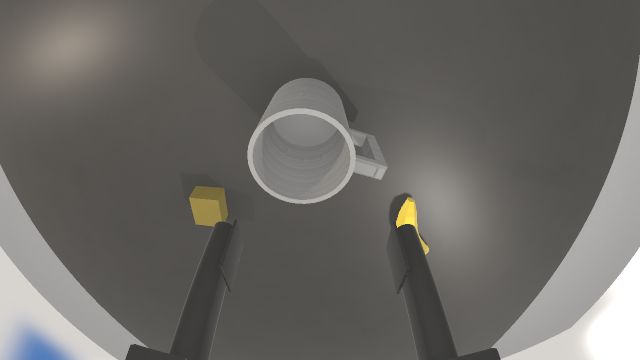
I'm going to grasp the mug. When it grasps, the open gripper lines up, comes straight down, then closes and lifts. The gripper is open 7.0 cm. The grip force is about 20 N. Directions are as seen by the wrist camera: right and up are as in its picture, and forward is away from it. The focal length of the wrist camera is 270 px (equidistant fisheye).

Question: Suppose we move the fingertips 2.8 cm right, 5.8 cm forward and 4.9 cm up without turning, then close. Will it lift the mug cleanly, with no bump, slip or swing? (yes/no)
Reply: yes

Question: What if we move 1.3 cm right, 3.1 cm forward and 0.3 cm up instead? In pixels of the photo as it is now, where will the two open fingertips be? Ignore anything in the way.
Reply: (277, 218) and (397, 219)

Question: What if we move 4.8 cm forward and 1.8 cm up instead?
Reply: (261, 190) and (370, 191)

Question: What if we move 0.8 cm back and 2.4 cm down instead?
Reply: (238, 285) and (390, 287)

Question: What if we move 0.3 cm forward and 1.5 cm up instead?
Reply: (241, 201) and (388, 203)

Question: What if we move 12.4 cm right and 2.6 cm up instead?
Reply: (487, 179) and (564, 180)

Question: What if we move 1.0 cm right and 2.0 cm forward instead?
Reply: (268, 226) and (396, 227)

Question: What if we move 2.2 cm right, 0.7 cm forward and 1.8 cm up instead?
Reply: (287, 195) and (427, 196)

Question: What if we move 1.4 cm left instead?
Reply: (212, 232) and (358, 236)
